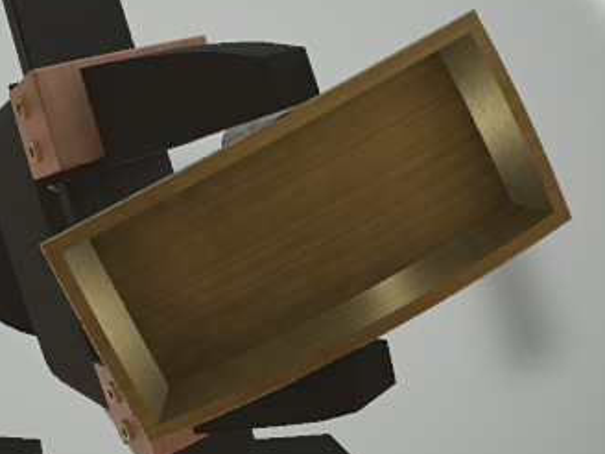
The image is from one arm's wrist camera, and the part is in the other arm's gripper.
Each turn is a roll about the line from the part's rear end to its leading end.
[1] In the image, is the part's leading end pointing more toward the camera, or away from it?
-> toward
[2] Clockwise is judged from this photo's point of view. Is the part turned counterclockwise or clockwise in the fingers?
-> counterclockwise
